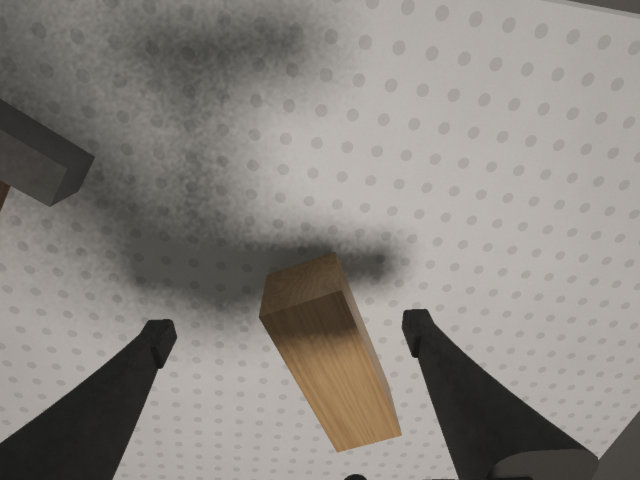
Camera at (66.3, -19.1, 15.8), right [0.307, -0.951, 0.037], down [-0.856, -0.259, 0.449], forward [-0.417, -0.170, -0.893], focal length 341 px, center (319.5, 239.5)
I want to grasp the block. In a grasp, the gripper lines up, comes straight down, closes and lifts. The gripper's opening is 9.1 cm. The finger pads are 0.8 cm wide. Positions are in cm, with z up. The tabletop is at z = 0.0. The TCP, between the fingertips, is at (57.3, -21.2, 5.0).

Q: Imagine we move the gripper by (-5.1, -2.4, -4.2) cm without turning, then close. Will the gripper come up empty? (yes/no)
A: no

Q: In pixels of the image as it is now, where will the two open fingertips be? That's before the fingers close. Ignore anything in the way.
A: (231, 354) and (385, 347)

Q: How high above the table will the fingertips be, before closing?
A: 0.8 cm

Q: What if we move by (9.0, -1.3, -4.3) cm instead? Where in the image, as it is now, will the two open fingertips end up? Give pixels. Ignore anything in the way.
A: (273, 98) and (493, 93)

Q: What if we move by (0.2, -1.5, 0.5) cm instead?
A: (211, 340) and (441, 330)

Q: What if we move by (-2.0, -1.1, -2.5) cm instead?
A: (210, 330) and (393, 322)
